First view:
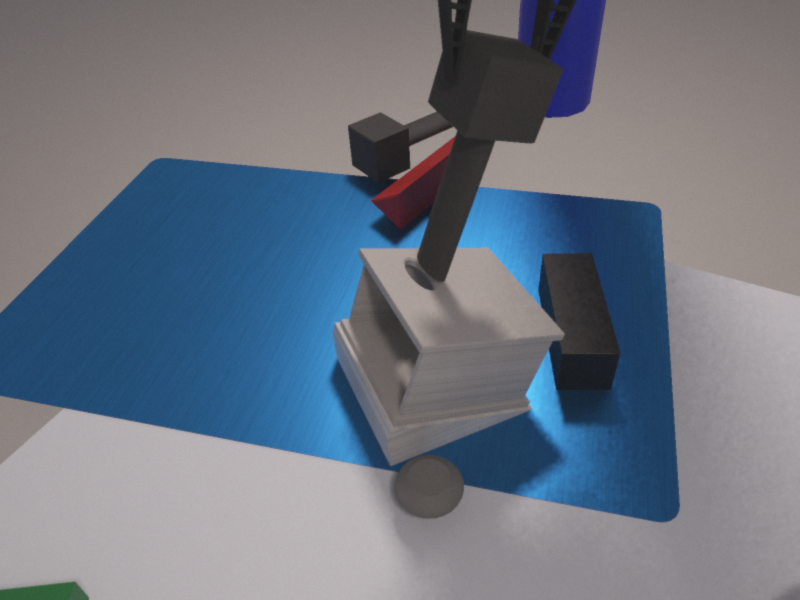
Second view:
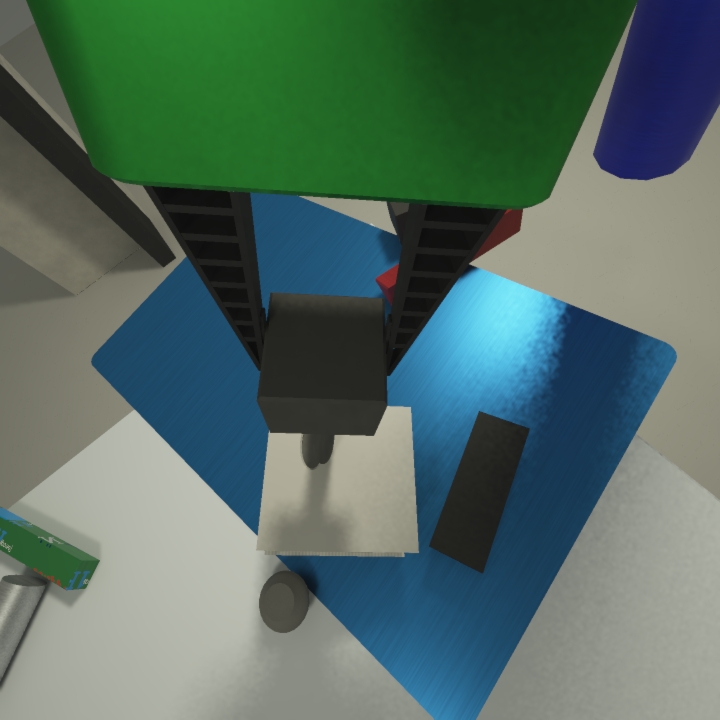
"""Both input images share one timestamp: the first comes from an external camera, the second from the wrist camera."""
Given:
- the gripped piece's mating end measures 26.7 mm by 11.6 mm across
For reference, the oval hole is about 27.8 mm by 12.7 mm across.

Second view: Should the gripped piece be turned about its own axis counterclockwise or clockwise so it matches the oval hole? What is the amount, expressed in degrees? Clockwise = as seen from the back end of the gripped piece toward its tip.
0°
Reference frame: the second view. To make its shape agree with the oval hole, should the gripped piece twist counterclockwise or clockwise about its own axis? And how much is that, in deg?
0°
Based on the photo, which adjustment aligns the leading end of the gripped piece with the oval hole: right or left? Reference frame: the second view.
left
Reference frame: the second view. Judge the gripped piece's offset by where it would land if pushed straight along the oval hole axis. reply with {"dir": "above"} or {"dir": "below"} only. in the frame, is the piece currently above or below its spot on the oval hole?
{"dir": "above"}
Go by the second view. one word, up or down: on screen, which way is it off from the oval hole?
up
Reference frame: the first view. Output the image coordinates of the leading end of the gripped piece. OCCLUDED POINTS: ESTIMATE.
(431, 266)
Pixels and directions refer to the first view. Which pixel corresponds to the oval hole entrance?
(420, 273)
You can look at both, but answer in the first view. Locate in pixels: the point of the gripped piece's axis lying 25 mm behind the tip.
(445, 226)
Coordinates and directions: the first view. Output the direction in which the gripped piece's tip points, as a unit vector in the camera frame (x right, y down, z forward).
[-0.25, 0.79, 0.55]
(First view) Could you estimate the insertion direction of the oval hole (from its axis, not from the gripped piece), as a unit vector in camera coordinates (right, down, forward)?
[-0.25, 0.79, 0.55]
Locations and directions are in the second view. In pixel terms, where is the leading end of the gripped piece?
(323, 440)
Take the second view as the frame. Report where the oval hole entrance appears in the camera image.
(313, 443)
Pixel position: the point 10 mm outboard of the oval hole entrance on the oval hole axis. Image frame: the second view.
(312, 438)
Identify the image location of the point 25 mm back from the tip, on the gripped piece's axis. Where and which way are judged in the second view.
(323, 427)
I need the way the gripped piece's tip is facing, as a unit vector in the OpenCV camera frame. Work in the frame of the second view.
[-0.07, 0.44, 0.90]
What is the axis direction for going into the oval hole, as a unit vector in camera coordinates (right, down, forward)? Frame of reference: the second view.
[-0.07, 0.44, 0.90]
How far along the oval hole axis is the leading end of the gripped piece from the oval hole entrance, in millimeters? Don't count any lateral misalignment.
3 mm
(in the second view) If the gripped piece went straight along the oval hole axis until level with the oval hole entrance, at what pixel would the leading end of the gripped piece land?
(323, 441)
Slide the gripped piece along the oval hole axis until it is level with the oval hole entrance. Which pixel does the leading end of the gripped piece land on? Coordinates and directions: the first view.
(429, 272)
